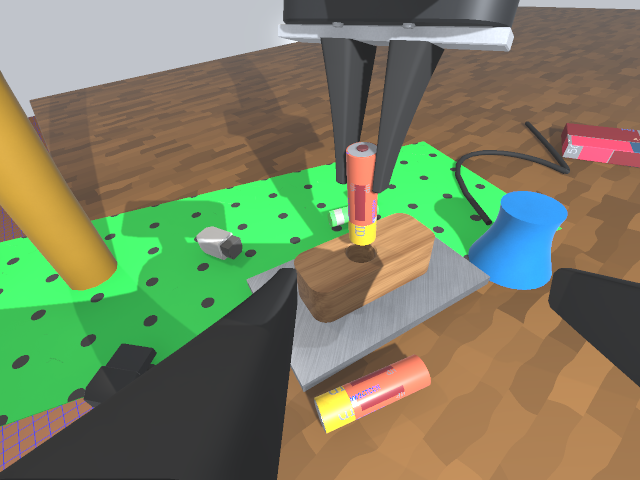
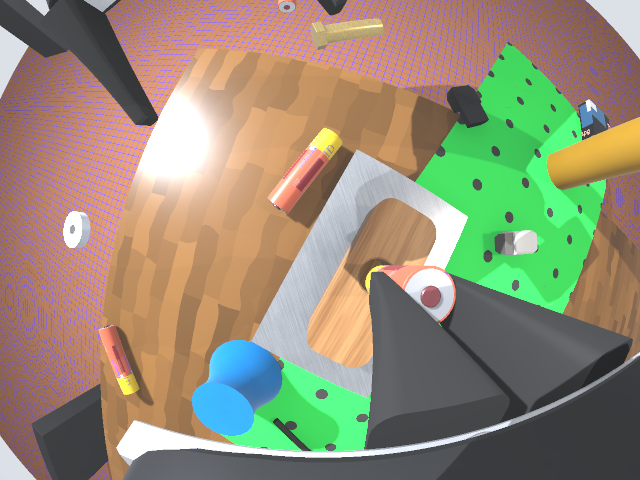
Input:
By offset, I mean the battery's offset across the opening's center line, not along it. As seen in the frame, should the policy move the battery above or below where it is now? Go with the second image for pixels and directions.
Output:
Above

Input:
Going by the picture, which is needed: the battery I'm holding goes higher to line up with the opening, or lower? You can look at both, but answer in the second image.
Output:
higher

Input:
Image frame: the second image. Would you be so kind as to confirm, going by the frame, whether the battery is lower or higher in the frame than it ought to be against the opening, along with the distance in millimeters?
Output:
Lower, 2.0 mm

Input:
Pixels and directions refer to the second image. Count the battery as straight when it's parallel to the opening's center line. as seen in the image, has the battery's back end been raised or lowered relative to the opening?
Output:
it's been raised.
